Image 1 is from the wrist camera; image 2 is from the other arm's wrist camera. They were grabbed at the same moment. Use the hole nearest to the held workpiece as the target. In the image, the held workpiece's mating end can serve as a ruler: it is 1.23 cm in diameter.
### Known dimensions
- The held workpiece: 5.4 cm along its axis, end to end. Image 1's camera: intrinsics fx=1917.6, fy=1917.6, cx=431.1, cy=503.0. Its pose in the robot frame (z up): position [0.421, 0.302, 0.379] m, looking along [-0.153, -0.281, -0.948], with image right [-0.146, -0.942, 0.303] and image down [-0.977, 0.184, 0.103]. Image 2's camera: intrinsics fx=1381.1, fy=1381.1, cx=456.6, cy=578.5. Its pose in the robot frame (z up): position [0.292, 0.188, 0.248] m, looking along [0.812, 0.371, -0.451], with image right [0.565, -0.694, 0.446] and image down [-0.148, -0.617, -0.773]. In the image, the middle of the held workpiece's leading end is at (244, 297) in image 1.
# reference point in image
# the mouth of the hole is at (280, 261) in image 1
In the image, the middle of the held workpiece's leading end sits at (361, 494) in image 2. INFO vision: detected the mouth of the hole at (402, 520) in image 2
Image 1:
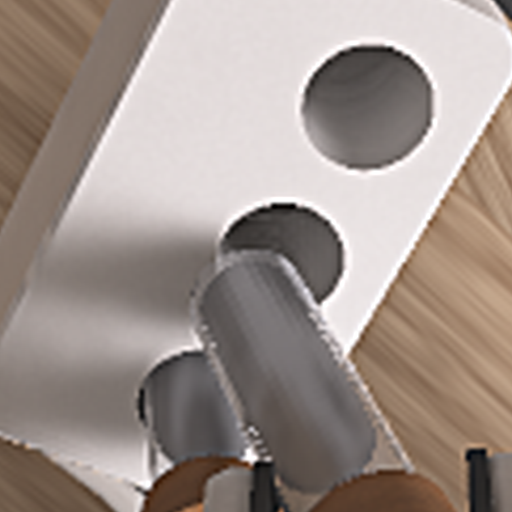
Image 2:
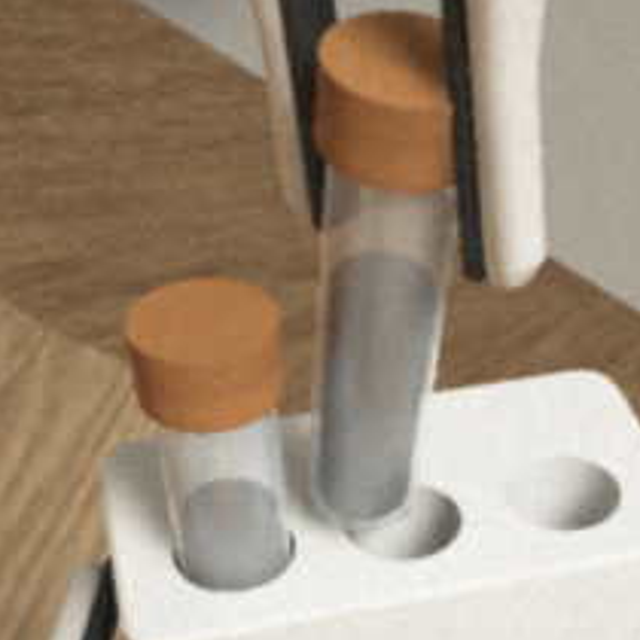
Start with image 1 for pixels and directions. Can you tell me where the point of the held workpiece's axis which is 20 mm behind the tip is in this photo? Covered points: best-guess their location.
(295, 392)

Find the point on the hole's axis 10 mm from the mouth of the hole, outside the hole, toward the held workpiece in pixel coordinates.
(290, 307)

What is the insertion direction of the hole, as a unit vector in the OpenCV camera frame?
[-0.16, -0.56, 0.81]

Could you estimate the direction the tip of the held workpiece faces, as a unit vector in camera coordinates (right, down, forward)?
[-0.32, -0.55, 0.77]

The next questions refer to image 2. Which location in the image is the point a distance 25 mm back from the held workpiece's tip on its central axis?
(379, 324)

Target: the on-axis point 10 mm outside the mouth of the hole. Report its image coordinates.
(401, 451)

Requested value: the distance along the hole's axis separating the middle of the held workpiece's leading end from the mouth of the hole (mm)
2.9

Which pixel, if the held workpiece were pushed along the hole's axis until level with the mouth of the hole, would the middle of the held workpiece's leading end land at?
(362, 513)

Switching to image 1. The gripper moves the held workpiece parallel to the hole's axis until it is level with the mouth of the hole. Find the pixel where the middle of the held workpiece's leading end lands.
(242, 284)

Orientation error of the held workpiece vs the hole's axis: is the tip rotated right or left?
Left

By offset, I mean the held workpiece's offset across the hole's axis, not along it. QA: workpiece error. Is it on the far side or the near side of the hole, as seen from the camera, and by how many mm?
Far side, 1.9 mm

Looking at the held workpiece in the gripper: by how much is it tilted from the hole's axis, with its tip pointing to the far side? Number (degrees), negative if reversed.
-1

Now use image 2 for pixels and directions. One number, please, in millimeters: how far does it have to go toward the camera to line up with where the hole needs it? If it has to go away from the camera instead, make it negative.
+1.6 mm

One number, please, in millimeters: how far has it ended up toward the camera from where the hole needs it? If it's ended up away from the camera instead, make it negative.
-1.6 mm

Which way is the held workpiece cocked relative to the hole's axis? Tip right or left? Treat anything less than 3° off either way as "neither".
Left

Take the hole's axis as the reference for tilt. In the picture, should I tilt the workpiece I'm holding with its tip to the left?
No
